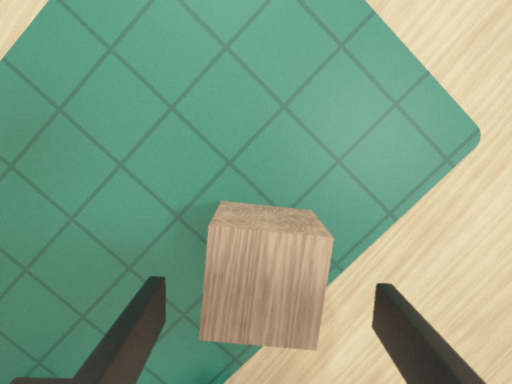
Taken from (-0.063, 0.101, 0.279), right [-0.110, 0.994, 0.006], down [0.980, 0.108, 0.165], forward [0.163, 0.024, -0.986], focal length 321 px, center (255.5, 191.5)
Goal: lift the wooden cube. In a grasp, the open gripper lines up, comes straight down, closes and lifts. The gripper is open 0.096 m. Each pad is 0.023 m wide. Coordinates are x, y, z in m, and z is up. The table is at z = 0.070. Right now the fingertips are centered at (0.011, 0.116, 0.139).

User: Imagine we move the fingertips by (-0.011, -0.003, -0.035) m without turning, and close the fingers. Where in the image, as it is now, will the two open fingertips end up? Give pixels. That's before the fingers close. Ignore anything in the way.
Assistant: (179, 250) and (347, 255)

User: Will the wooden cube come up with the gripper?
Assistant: Yes

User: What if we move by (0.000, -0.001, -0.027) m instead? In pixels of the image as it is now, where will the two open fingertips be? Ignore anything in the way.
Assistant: (177, 273) and (351, 278)

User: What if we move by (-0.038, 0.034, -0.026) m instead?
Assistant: (249, 213) and (429, 219)
